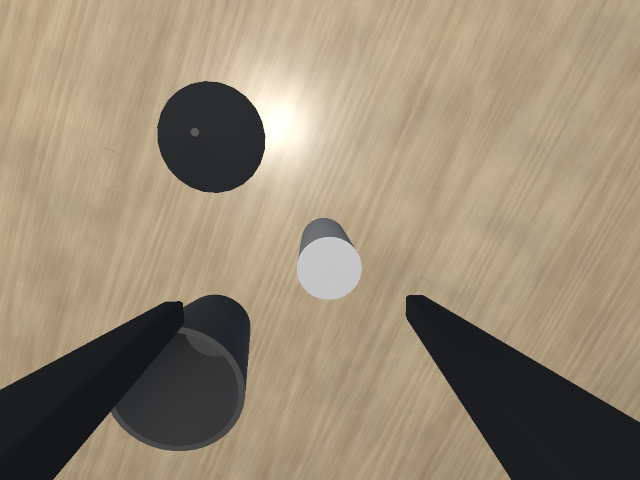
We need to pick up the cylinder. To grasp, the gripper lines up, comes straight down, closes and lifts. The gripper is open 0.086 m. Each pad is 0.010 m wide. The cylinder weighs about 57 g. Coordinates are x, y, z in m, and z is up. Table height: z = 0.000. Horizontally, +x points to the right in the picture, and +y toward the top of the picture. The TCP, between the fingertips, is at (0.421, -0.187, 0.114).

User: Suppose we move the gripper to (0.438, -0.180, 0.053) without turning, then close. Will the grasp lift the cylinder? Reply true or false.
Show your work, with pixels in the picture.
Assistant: Open fingertips: (254, 257) and (405, 254)
Their height above the table: 0.053 m
Way in: clear.
The fingers overlap it by 0.024 m from their tips.
Width at the pads: 0.032 m
Once gripped, the pads press on it head-on.
Weight: about 57 g
Center of mass: (325, 251), 0.001 m horizontally from the middle of where it's gripped
The pads can hold that.
Answer: true
